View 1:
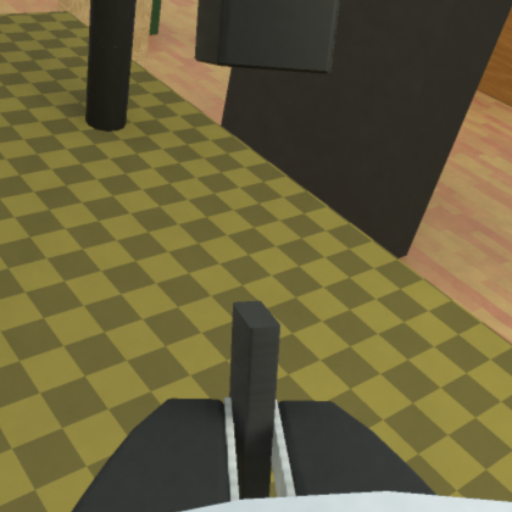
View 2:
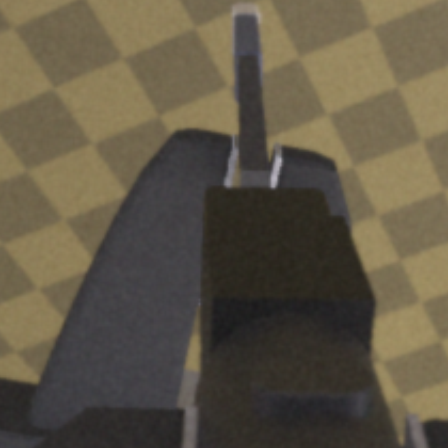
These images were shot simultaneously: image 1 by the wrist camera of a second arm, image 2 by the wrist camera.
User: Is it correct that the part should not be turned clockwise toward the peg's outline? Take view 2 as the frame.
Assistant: Yes

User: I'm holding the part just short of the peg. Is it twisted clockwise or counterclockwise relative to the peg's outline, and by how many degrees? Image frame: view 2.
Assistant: Clockwise, 3.4 degrees.

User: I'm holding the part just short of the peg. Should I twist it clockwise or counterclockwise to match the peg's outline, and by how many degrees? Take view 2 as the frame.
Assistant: Counterclockwise, 3.4 degrees.

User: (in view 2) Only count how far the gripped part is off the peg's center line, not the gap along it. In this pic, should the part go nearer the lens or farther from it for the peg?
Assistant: Farther

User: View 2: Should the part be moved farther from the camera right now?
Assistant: Yes

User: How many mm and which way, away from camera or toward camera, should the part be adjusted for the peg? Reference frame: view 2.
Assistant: 4 mm away from the camera.

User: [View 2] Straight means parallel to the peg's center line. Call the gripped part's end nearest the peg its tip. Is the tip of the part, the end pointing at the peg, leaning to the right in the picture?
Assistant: No

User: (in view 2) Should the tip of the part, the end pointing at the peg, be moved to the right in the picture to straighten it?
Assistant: Yes
